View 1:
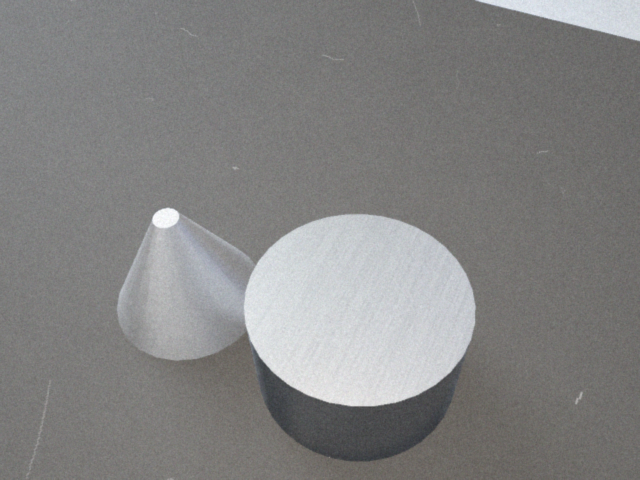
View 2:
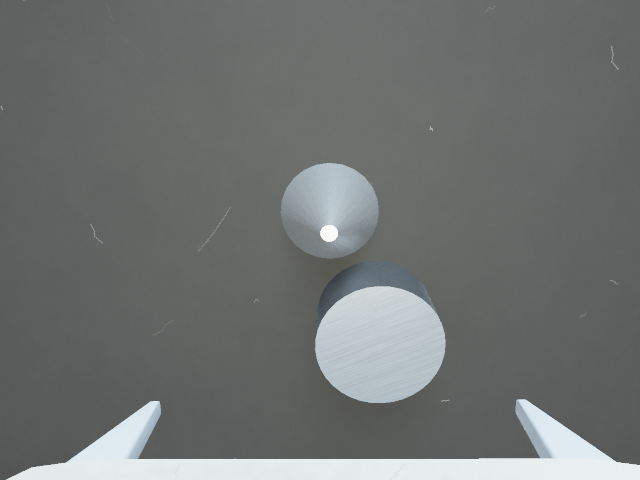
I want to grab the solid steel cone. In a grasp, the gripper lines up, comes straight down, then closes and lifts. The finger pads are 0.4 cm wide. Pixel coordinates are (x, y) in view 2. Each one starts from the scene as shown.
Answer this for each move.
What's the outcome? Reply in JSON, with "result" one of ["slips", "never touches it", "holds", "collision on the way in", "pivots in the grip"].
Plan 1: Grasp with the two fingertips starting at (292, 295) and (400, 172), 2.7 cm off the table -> {"result": "slips"}
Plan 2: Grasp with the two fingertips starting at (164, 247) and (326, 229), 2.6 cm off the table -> {"result": "collision on the way in"}
